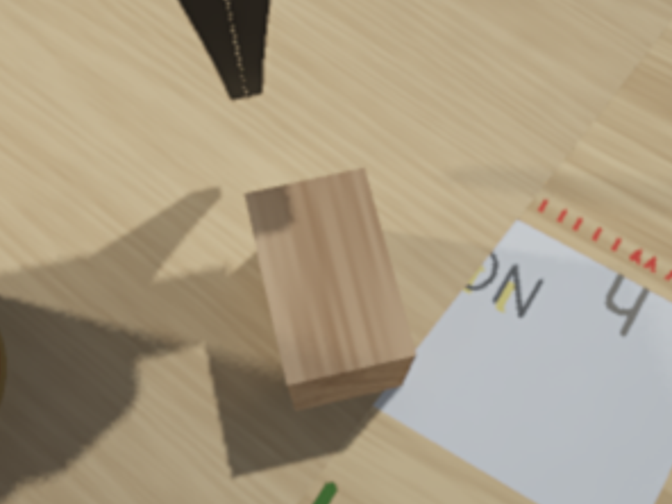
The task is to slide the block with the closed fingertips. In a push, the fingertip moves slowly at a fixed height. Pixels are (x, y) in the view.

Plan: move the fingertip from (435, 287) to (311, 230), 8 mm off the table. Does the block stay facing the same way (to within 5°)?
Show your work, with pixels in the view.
In the view, it goes mostly left.
The center of mass is at (328, 295). Projected to the push's height, it's at (328, 307).
The push's line passes above the center of mass.
Pushing left, above the center of mass, turns it counterclockwise.
Answer: No
